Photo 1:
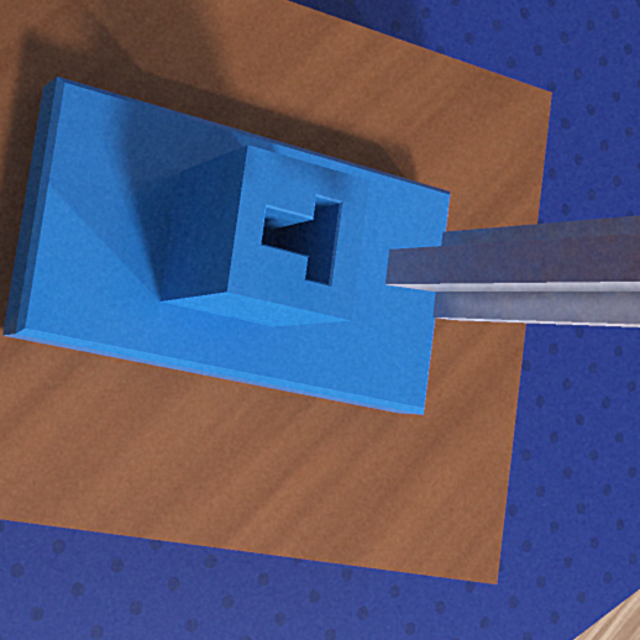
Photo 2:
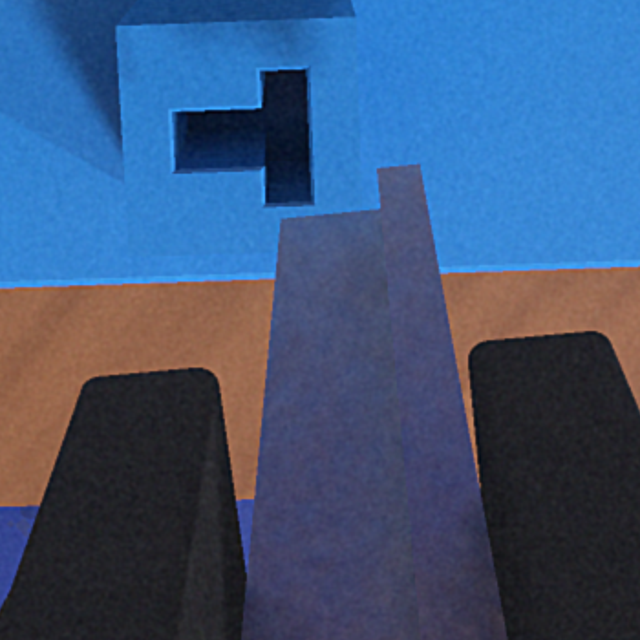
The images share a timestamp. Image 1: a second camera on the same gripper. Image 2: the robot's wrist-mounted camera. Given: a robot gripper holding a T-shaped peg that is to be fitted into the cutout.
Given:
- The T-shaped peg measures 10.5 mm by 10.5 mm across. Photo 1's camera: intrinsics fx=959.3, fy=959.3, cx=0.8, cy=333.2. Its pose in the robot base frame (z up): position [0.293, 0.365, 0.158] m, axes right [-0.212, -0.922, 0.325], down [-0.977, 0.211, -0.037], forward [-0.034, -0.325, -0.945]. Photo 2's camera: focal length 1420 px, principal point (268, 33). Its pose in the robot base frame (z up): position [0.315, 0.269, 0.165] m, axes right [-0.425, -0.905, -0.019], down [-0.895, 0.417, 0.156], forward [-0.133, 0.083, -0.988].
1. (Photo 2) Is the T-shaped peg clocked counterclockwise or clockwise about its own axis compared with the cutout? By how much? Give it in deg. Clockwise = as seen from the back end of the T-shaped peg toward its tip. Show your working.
Across its tip, its midline runs from (284, 245) to (426, 231)
Matched to the cutout, that would run from (283, 240) to (427, 236)
So it's rolled about 4° counterclockwise
=> counterclockwise, 4°
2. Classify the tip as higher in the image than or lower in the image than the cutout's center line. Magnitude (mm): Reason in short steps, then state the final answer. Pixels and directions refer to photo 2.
Tip at (355, 238), cutout at (240, 139)
Gap along the axis ≈ 13.3 mm
Pushed straight in, it lands at (348, 190)
Its miss has a component of 50.9 px down in the image
Scale that way ≈ 11.8 px/mm
Offset = 50.9 / 11.8 = 4.3 mm
=> lower, 4.3 mm
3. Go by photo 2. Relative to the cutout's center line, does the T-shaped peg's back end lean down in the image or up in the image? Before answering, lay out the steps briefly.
Tip at (355, 238)
30 mm back along its center line: (364, 454)
If it were straight, that would be at (378, 409)
The difference has a component of 46.3 px down in the image
At about 17.92 px/mm, that's 46.3 / 17.92 = 2.6 mm
Its back end leans asin(2.6 / 30) = 5° that way, so its tip points up in the image
=> down
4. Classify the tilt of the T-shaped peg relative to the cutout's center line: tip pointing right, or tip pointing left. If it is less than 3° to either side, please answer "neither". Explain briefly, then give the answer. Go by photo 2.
Tip at (355, 238)
30 mm back along its center line: (364, 454)
If it were straight, that would be at (378, 409)
The difference has a component of 13.6 px left
At about 19.0 px/mm, that's 13.6 / 19.0 = 0.7 mm
Its back end leans asin(0.7 / 30) = 1° that way, so its tip points right
=> neither
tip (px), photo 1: (423, 272)
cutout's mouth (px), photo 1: (300, 234)
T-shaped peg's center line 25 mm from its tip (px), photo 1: (606, 267)
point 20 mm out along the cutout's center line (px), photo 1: (410, 210)
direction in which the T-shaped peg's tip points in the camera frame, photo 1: [-0.28, -0.04, 0.96]
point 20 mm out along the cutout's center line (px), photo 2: (229, 206)
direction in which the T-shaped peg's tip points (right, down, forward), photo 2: [0.04, -0.24, 0.97]
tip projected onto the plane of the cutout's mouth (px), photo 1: (350, 282)
